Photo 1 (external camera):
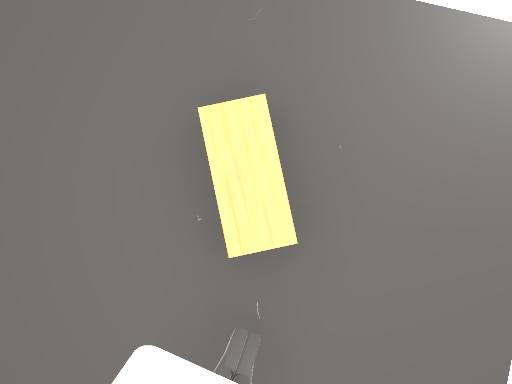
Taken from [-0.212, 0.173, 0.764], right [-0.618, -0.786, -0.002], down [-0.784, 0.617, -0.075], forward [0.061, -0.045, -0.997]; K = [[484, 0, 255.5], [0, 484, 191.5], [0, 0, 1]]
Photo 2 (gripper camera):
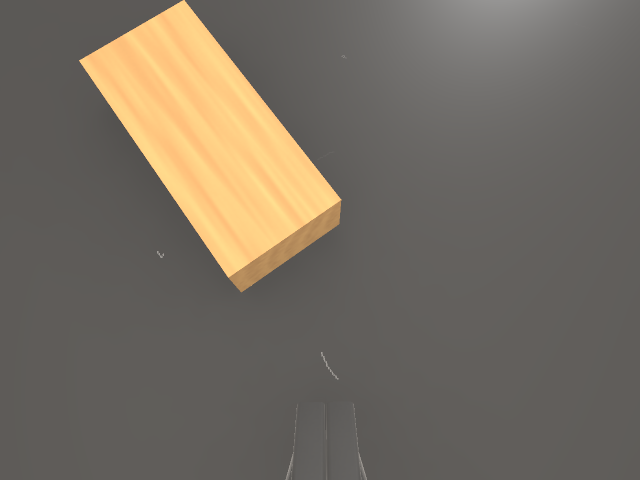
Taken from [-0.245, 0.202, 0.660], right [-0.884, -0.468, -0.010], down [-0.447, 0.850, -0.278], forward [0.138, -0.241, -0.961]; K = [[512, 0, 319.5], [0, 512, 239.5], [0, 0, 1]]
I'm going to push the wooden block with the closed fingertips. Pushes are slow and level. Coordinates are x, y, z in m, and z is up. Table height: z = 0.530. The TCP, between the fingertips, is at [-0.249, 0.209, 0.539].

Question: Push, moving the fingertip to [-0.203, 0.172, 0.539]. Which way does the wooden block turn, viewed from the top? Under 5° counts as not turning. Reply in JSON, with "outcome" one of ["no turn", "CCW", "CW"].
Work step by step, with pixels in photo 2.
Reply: The push goes from [325, 425] to [234, 197].
In photo 2, it goes mostly up.
The center of mass is at [212, 144].
The push's line passes through the center of mass.
Pushing up, through the center of mass, slides it with almost no turn.
Answer: {"outcome": "no turn"}
